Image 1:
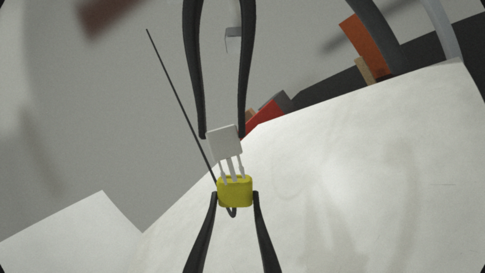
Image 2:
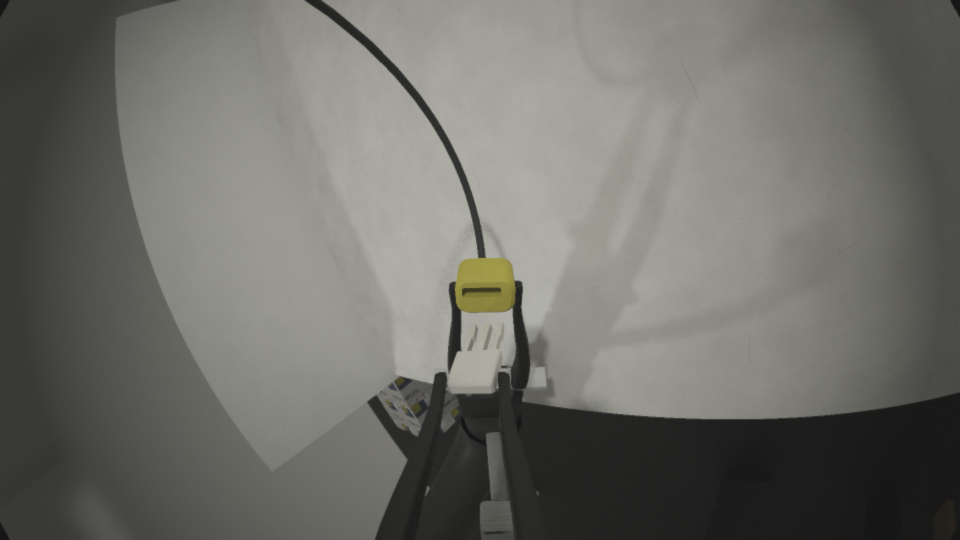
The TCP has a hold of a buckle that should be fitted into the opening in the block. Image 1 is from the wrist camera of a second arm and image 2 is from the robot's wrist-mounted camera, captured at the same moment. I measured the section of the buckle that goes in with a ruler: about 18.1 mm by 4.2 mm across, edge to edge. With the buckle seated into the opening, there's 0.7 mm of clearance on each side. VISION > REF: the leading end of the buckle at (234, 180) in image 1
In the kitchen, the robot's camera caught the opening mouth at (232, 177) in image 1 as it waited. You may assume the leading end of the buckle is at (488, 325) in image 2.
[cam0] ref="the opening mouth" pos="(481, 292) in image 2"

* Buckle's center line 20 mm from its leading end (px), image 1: (228, 157)
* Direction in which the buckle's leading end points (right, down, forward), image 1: [0.23, 0.94, 0.25]
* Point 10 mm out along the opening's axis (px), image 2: (481, 303)
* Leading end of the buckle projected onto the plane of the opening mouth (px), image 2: (488, 320)
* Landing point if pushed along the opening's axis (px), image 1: (235, 185)
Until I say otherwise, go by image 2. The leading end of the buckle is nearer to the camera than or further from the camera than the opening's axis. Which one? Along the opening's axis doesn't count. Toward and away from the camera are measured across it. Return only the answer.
Further
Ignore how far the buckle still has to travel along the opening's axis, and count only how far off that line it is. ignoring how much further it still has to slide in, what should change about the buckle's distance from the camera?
make it closer
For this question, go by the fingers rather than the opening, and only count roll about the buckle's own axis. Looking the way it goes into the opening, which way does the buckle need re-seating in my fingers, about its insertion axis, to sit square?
Clockwise
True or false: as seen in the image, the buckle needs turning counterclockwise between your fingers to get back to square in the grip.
False
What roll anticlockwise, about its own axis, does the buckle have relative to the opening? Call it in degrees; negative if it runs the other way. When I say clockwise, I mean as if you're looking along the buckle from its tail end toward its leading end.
+15
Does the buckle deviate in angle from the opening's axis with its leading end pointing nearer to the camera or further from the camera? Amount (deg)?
6° nearer
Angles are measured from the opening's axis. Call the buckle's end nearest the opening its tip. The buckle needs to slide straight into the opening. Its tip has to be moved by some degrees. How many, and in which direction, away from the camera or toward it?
6 degrees, away from the camera.
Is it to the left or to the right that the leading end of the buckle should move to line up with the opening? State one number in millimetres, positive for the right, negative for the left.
-3.8
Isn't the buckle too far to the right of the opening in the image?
Yes
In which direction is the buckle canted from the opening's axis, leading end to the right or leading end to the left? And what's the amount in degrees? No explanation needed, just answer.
11° right
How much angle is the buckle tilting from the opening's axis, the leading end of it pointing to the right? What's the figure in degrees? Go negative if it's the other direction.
+11
